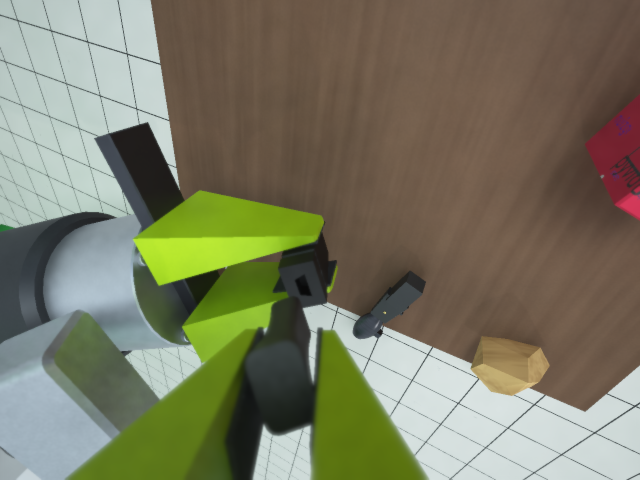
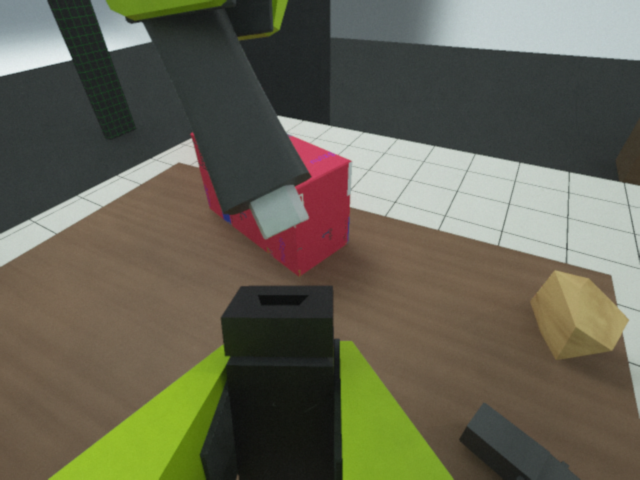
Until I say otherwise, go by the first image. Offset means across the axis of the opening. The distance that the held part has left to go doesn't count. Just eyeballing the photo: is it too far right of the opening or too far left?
It's too far left.
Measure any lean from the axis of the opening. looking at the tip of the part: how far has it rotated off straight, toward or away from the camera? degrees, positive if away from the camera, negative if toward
+27°
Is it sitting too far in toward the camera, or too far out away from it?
Too far out away from it
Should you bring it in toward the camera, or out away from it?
In toward the camera
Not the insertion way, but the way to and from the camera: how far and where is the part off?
2.5 mm too far from the camera
